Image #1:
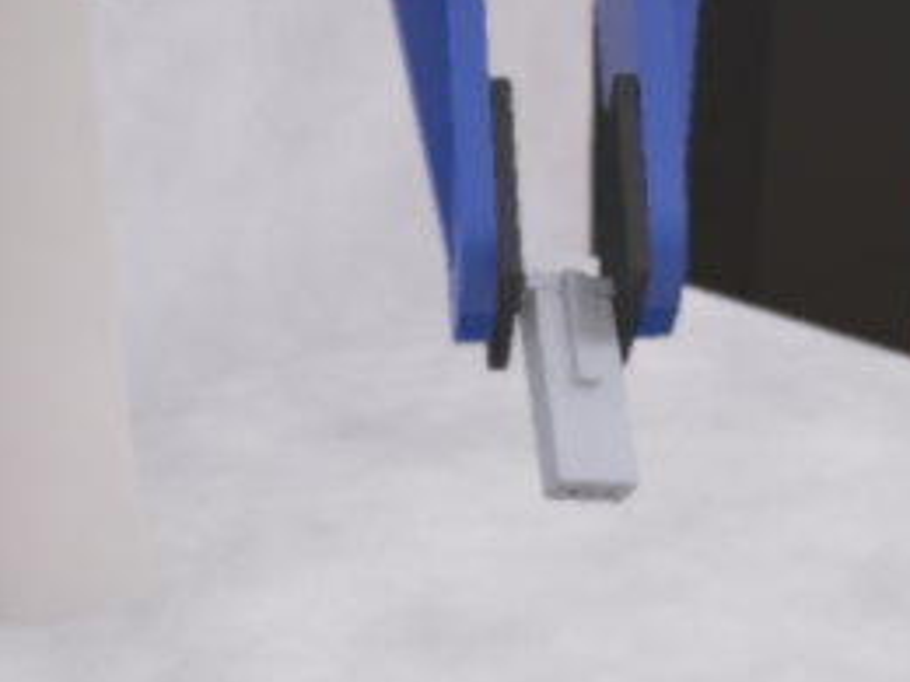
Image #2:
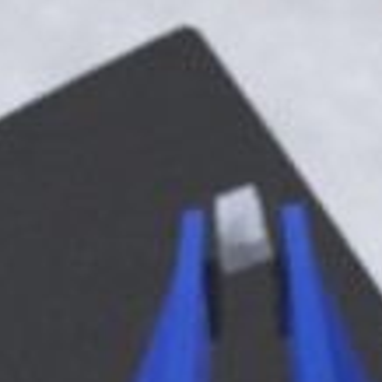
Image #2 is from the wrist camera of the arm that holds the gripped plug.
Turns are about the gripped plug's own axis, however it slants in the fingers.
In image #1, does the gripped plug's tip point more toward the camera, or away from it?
Toward
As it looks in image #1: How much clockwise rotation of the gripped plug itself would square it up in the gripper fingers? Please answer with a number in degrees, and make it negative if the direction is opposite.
-17.6
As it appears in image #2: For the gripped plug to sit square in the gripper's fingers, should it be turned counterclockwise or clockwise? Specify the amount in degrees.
17.6 degrees clockwise
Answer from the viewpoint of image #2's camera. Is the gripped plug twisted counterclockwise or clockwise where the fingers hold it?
Counterclockwise
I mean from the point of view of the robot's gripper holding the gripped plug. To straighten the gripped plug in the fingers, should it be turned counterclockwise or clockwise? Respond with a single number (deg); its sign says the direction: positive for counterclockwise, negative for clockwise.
-17.6
